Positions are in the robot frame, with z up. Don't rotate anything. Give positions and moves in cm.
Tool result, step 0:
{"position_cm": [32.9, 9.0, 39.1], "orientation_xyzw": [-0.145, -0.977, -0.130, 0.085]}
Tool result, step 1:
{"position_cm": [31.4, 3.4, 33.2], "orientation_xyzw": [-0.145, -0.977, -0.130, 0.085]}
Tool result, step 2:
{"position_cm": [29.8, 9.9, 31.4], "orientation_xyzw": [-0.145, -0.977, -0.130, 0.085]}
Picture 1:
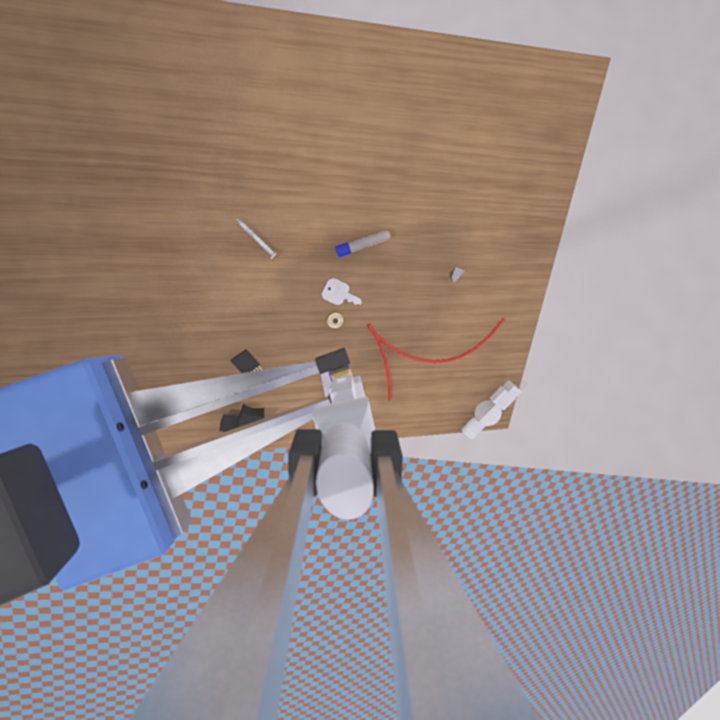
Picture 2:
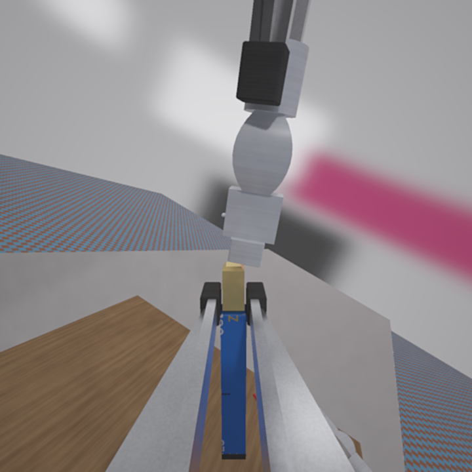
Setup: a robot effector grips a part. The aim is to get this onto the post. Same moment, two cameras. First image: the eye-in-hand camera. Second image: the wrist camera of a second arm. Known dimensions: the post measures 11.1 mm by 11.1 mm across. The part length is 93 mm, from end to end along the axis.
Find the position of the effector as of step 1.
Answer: [31.4, 3.4, 33.2]
